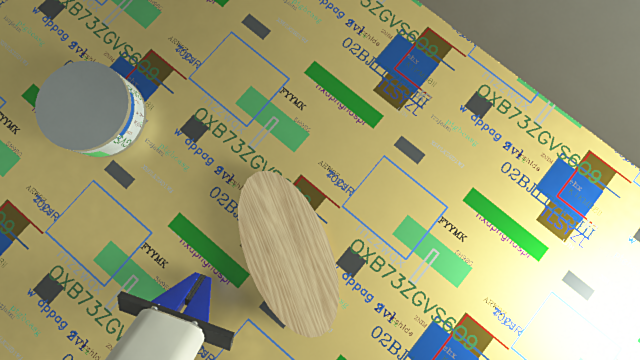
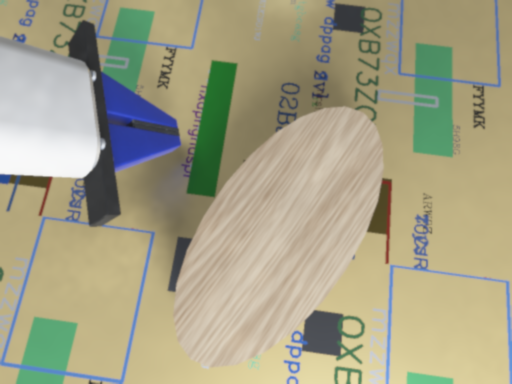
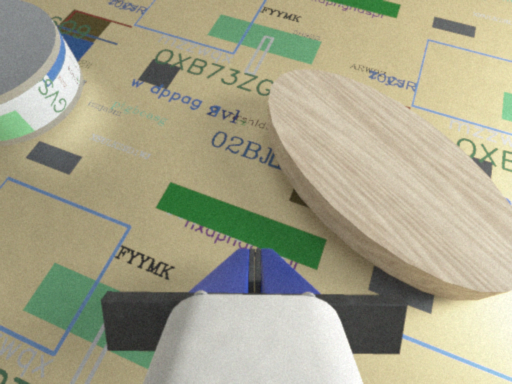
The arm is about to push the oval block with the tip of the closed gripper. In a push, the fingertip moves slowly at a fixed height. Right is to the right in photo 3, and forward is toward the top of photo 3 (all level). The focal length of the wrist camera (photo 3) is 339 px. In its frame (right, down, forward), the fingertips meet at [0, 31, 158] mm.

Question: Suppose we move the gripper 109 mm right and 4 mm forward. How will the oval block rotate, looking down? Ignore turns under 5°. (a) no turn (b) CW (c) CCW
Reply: c

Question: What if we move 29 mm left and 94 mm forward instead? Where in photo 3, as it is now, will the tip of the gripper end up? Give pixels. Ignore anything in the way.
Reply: [205, 101]
